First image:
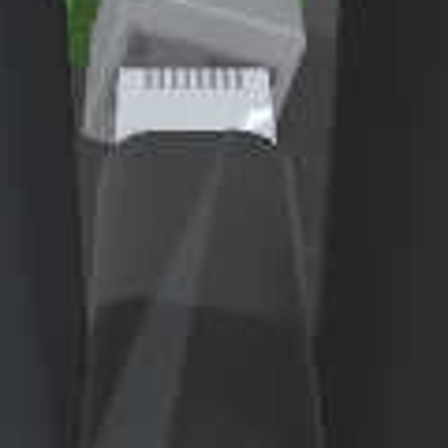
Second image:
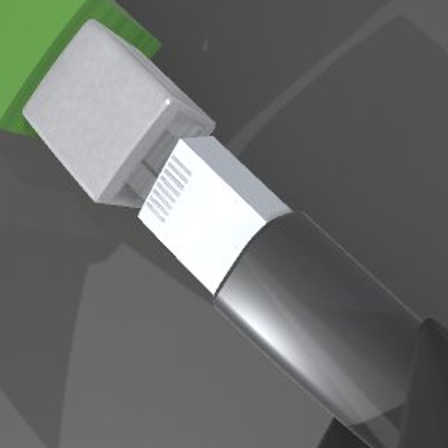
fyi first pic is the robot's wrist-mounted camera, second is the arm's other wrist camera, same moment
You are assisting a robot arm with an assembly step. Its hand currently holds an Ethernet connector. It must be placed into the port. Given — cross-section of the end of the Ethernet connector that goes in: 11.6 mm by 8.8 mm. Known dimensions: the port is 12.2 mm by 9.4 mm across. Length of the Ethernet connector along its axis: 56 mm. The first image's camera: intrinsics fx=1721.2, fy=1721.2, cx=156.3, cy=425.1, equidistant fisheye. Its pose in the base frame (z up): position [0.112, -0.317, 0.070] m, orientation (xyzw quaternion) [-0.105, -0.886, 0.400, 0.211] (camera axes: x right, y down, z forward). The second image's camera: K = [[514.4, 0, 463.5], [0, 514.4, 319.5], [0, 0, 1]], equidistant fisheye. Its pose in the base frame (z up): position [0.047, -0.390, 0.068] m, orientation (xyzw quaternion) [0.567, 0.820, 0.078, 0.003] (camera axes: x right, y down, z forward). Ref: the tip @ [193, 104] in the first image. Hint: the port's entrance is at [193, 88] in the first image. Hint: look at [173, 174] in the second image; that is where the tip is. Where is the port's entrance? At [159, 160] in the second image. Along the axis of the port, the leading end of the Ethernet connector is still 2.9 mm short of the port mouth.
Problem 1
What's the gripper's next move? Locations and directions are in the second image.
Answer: Twist the Ethernet connector 17° clockwise, as seen from its tail end. Then guide it straight in.
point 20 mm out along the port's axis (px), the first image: [196, 215]
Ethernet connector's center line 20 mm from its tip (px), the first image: [196, 236]
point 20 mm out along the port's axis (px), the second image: [268, 267]
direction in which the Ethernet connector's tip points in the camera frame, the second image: [-0.73, -0.67, -0.15]
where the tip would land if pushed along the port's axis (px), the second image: [159, 160]
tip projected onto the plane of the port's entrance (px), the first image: [193, 88]
